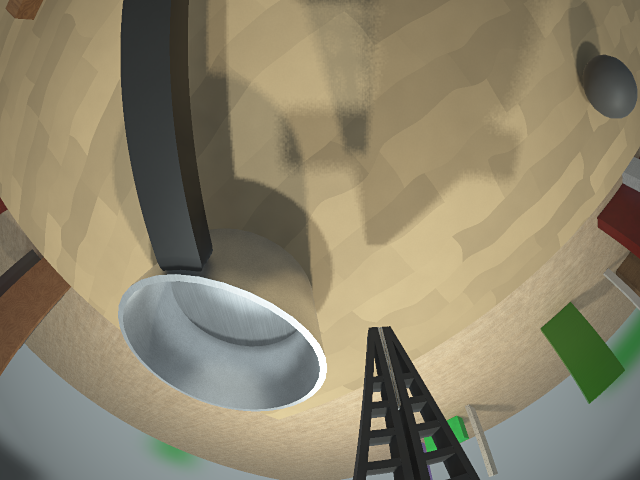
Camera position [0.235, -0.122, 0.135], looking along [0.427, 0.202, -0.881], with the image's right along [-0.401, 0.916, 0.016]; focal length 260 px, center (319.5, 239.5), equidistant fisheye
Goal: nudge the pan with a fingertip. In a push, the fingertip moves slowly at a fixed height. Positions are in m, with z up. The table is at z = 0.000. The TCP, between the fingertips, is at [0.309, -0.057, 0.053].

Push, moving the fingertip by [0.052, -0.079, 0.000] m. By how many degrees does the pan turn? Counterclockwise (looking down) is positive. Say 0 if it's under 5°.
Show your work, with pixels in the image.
The push goes from [378, 330] to [200, 346].
In the image, it goes mostly left.
The center of mass is at [225, 310]. Projected to the push's height, it's at [212, 347].
The push's line passes through the center of mass.
Pushing left, through the center of mass, slides it with almost no turn.
Answer: 0
